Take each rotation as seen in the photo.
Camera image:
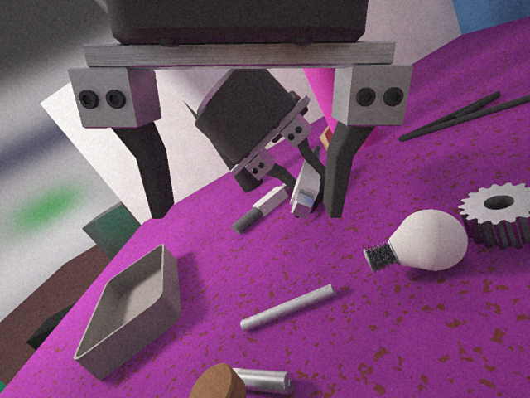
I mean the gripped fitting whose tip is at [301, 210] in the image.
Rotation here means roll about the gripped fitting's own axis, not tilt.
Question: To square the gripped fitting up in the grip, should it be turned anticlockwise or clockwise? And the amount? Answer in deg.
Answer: clockwise, 25 degrees
